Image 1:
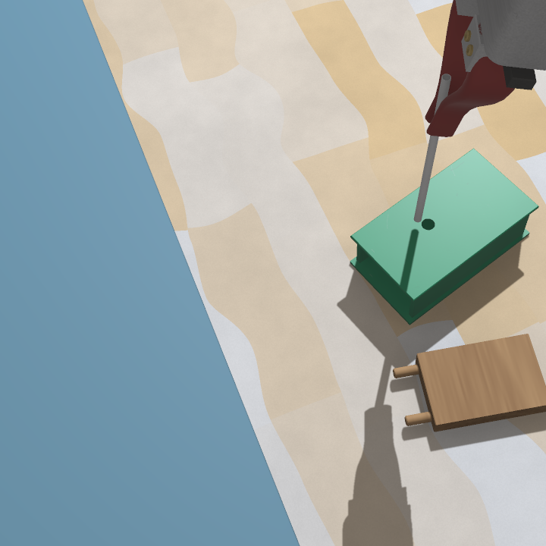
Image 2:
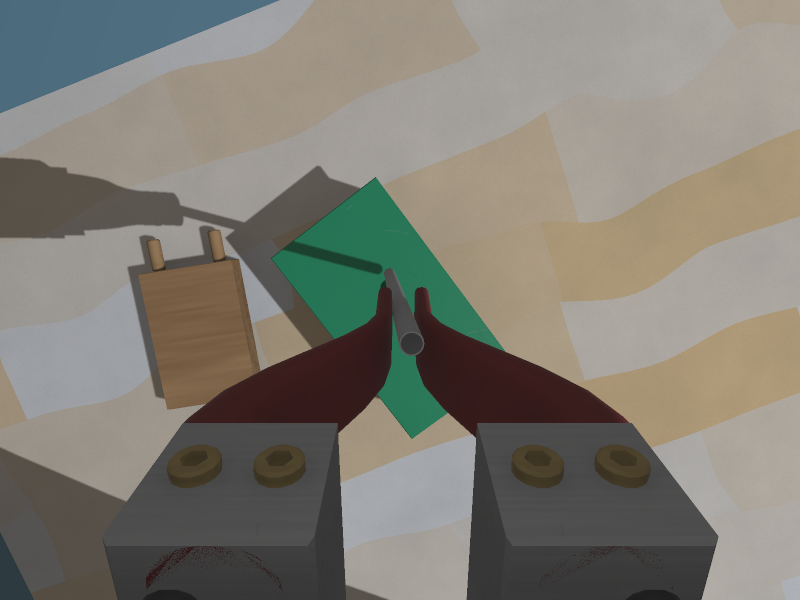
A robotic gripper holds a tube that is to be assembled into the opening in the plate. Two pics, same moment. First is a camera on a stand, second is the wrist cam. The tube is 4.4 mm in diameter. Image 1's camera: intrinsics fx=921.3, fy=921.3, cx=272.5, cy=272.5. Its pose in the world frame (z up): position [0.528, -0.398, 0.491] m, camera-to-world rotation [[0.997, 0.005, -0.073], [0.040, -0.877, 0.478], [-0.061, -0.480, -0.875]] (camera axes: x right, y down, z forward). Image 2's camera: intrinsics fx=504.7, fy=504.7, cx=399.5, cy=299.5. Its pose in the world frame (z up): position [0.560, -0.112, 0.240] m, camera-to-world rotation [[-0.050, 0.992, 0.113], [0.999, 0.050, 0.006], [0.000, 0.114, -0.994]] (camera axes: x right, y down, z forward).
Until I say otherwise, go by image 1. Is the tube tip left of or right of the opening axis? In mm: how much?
6 mm left
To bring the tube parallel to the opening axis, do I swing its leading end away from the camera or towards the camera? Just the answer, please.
Away
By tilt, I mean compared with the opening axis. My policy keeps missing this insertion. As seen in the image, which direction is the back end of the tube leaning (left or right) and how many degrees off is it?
Right, 2 degrees
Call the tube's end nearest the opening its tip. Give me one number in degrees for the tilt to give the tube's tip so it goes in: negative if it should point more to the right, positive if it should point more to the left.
-2°
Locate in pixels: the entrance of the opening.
[428, 224]
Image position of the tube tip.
[417, 219]
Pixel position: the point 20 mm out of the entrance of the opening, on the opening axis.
[431, 205]
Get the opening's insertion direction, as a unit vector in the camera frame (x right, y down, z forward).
[0.06, 0.48, 0.88]
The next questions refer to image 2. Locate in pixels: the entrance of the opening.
[389, 288]
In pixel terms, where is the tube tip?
[389, 273]
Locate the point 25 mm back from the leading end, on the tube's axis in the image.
[391, 281]
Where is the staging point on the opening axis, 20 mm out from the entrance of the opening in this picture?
[388, 293]
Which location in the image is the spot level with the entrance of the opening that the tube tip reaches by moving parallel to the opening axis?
[389, 272]
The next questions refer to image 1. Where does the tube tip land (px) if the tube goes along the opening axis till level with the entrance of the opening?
[416, 224]
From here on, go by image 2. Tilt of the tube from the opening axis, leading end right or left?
Left
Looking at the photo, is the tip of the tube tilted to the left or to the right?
To the left.
